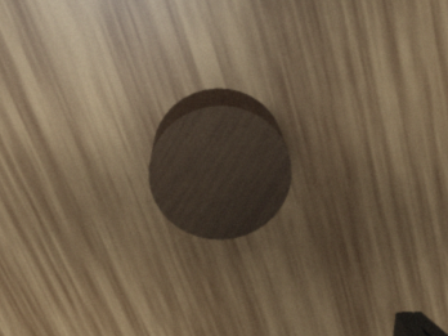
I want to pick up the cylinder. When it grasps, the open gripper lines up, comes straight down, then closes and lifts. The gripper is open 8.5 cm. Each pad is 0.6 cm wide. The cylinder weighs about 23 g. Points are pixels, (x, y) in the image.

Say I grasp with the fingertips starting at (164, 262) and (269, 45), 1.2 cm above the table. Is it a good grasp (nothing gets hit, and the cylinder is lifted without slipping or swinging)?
Yes.
